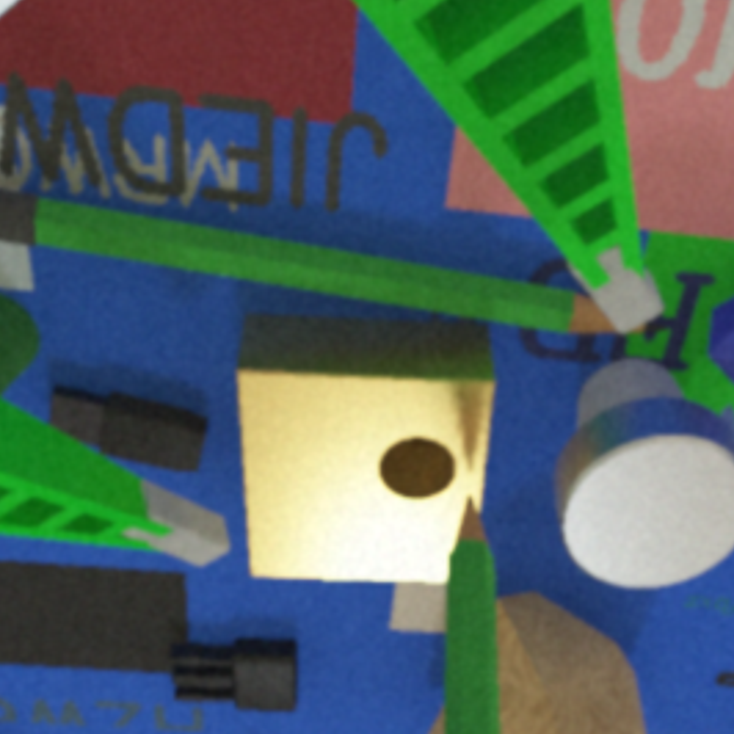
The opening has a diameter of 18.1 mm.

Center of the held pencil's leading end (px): (469,495)
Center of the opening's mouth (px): (417,469)
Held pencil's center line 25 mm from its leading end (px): (470,562)
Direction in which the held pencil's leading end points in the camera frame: [0.00, -0.67, 0.75]
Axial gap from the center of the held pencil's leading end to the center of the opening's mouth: 3.9 mm
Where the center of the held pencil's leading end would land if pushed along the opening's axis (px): (468,484)
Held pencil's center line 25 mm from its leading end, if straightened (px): (475,569)
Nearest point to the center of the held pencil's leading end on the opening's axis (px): (417,479)
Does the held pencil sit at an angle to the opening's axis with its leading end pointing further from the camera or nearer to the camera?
Further
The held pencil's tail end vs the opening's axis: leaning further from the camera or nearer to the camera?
Nearer
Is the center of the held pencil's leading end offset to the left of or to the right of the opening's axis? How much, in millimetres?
11.5 mm right
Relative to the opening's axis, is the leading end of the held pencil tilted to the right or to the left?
Right
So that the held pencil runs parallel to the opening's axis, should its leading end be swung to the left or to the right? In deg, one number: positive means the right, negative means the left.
-2
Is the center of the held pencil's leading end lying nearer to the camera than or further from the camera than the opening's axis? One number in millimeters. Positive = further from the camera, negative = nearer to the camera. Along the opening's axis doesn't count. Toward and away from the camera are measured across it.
+5.2
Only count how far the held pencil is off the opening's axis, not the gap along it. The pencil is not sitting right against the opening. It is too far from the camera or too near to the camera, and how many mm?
Too far from the camera, by 5.2 mm.
